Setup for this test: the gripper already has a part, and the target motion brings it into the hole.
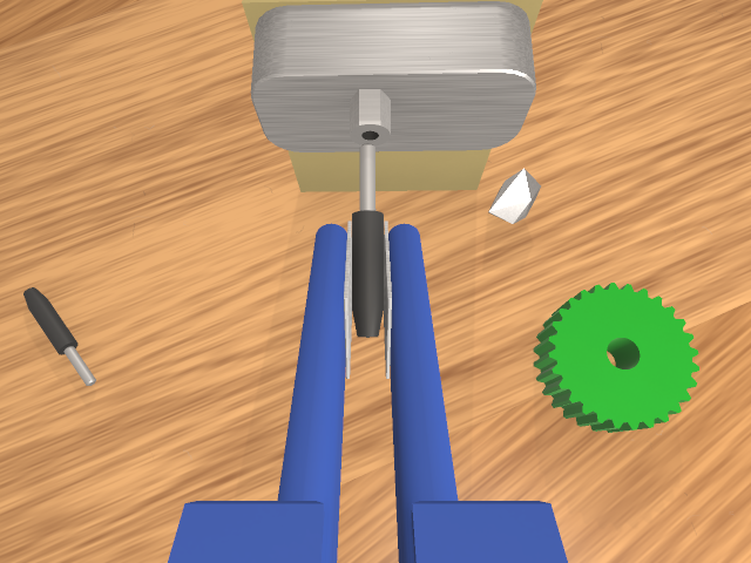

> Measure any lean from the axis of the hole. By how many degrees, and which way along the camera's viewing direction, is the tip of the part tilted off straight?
10° toward the camera
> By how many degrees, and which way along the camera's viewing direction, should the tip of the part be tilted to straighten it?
10° away from the camera
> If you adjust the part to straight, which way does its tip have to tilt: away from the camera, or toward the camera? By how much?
Away from the camera, 10 degrees
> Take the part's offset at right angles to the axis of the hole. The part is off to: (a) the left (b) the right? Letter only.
a
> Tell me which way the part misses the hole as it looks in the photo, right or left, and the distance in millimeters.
Left, 1 millimeter
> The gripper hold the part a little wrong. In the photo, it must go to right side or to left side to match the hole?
Right side
